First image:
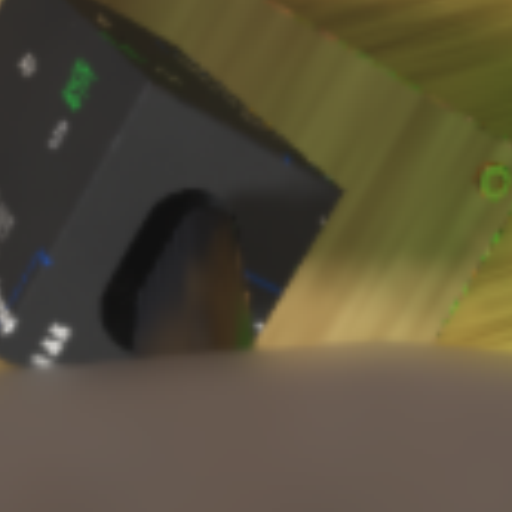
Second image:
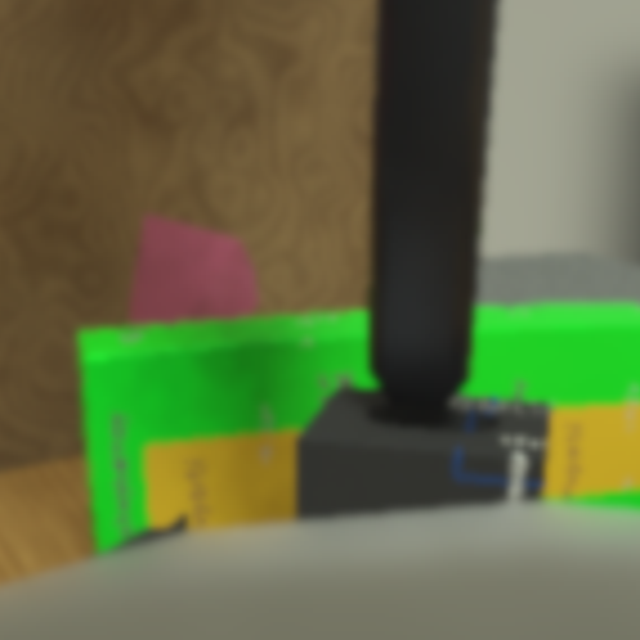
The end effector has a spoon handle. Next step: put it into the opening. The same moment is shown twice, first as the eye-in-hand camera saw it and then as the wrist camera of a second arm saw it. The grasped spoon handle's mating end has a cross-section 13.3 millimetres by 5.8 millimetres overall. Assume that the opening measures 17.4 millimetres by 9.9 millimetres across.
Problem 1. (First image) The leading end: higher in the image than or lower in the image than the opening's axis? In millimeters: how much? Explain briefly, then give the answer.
Leading end at (187, 262), opening at (169, 273)
Gap along the axis ≈ 2.1 mm
Pushed straight in, it lands at (183, 256)
Its miss has a component of 15.4 px up in the image
Scale that way ≈ 10.08 px/mm
Offset = 15.4 / 10.08 = 1.5 mm
Answer: 1.5 mm higher

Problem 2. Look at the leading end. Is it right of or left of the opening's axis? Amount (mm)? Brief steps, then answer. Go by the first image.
Leading end at (187, 262), opening at (169, 273)
Gap along the axis ≈ 2.1 mm
Pushed straight in, it lands at (183, 256)
Its miss has a component of 13.2 px right
Scale that way ≈ 10.19 px/mm
Offset = 13.2 / 10.19 = 1.3 mm
Answer: 1.3 mm right

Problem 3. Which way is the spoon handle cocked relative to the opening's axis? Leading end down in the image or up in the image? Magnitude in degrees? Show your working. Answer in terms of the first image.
Leading end at (187, 262)
30 mm back along its center line: (189, 328)
If it were straight, that would be at (267, 360)
The difference has a component of 34.0 px up in the image
At about 11.5 px/mm, that's 34.0 / 11.5 = 3.0 mm
Its back end leans asin(3.0 / 30) = 6° that way, so its leading end points down in the image
Answer: 6° down

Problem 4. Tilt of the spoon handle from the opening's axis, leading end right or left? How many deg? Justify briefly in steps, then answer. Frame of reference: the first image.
Leading end at (187, 262)
30 mm back along its center line: (189, 328)
If it were straight, that would be at (267, 360)
The difference has a component of 75.7 px left
At about 11.7 px/mm, that's 75.7 / 11.7 = 6.5 mm
Its back end leans asin(6.5 / 30) = 13° that way, so its leading end points right
Answer: 13° right
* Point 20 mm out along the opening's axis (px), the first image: (218, 335)
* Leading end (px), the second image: (418, 399)
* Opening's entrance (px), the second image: (432, 417)
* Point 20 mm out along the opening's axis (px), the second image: (440, 261)
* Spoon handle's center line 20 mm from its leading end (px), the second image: (424, 254)
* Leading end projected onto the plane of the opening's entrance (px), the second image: (417, 415)

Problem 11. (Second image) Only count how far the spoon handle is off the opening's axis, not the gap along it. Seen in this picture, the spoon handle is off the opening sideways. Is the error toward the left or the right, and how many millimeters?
Toward the left, 1.9 mm

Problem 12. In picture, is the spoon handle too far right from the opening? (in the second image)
No
